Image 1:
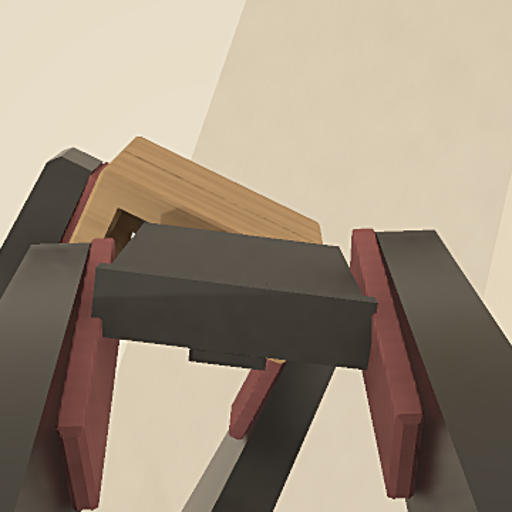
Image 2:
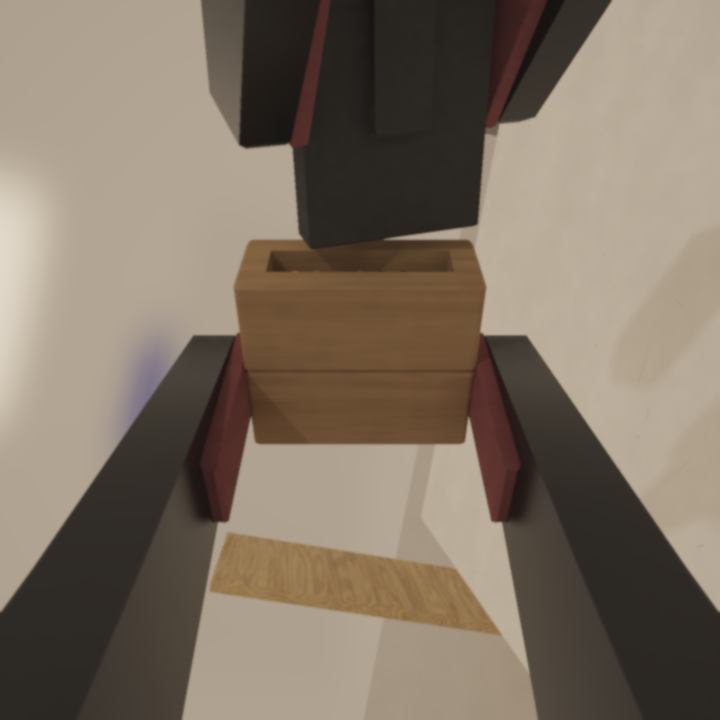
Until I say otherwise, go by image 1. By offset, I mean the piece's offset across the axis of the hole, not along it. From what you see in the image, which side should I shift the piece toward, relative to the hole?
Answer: The left
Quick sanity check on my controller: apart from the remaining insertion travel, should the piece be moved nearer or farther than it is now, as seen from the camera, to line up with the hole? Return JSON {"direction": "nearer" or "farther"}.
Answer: {"direction": "farther"}
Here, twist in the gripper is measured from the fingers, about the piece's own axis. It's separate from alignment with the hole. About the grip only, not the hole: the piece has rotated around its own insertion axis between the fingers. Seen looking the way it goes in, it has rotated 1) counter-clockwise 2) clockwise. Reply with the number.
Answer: 2
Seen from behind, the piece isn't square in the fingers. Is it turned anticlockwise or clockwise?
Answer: clockwise
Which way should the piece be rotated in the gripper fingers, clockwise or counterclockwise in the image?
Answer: Counterclockwise
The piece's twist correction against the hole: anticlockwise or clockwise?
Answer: The twist correction is clockwise.
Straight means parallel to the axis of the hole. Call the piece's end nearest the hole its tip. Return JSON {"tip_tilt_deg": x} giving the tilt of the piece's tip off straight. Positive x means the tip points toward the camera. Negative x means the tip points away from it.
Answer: {"tip_tilt_deg": -6}
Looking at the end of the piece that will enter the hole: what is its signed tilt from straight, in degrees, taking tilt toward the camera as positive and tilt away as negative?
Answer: -6°
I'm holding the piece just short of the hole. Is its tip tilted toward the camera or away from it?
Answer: Away from the camera.
